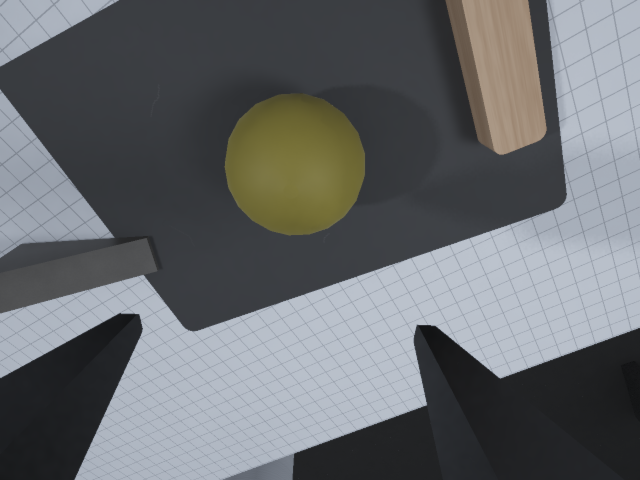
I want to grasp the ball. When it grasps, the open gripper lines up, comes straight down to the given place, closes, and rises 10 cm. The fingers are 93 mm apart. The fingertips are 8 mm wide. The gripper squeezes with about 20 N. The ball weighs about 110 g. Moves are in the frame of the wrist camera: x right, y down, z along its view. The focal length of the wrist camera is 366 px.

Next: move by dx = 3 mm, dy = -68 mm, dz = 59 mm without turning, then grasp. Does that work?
Yes

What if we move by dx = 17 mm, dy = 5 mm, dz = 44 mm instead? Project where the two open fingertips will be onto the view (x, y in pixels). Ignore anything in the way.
(225, 310) and (427, 318)

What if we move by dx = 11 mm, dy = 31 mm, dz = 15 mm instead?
(190, 393) and (434, 401)
